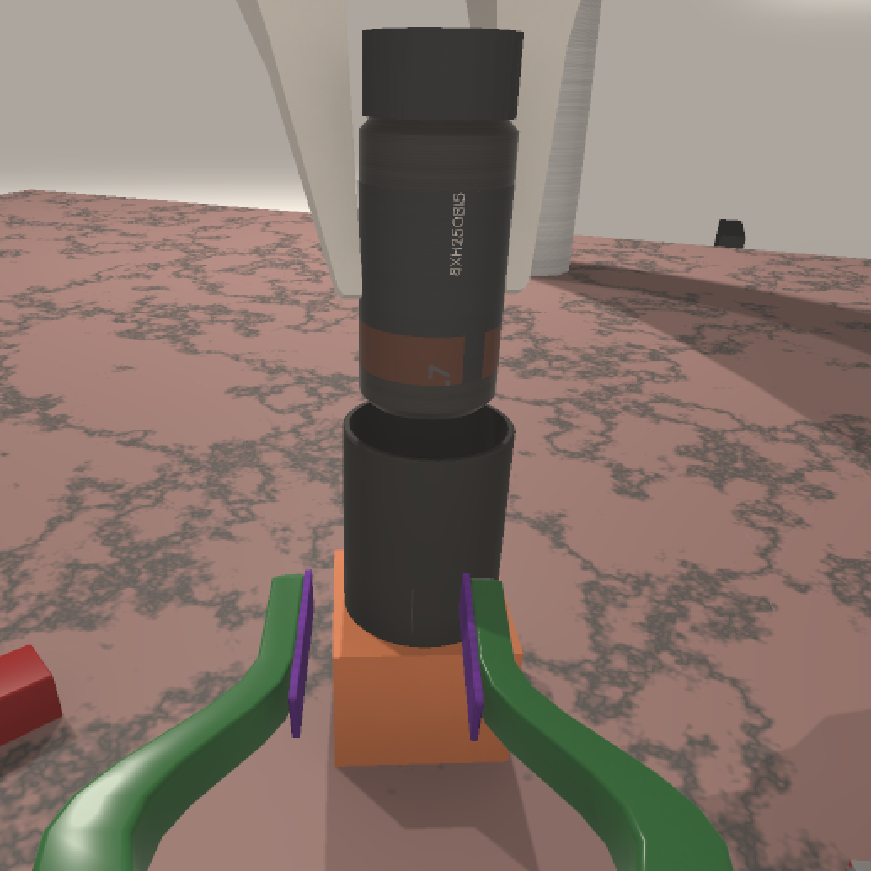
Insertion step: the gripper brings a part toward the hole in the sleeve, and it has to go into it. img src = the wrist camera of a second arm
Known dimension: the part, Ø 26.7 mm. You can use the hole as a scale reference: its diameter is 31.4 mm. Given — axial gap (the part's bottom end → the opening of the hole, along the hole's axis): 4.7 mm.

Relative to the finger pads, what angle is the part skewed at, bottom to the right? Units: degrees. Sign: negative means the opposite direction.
0
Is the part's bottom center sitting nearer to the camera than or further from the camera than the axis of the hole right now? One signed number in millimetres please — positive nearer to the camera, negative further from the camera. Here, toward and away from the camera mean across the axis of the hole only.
-2
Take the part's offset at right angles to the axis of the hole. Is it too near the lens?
No
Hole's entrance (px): x=428, y=423
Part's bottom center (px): x=426, y=396
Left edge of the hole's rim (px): x=349, y=419
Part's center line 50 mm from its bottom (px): x=439, y=113
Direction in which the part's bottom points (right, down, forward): [-0.01, 0.88, 0.48]
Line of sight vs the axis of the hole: 66°
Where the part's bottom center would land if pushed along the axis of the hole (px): x=425, y=418
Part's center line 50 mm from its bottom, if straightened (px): x=440, y=113
